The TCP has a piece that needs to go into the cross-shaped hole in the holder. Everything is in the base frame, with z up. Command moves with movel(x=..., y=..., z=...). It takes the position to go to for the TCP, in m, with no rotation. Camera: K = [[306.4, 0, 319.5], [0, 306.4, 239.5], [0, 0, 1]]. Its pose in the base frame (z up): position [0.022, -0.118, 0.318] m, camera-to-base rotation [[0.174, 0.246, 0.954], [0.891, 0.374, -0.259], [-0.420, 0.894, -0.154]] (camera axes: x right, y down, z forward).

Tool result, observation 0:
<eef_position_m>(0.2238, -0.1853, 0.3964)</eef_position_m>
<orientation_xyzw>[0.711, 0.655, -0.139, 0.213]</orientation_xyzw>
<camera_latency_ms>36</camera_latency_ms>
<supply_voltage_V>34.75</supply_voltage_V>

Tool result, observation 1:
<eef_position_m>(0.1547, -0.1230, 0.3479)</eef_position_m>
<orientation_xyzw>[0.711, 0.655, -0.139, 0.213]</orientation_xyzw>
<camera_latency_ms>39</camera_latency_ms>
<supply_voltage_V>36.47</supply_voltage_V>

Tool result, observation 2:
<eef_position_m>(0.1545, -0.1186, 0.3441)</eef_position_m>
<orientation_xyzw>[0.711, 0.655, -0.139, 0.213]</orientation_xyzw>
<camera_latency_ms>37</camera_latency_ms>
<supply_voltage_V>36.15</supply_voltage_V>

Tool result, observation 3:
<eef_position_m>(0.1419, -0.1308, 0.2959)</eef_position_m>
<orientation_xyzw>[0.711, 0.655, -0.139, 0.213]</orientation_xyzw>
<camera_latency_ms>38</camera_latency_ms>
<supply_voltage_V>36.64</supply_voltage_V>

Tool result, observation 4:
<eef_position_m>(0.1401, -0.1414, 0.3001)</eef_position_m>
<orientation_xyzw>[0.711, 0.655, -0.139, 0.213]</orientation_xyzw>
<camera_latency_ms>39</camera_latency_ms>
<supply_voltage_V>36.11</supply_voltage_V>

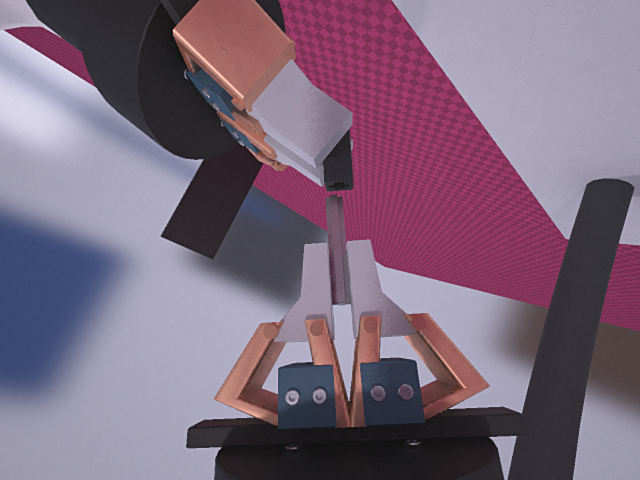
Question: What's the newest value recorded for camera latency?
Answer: 39 ms
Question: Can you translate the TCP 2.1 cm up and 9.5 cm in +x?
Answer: movel(x=0.2351, y=-0.1414, z=0.3211)
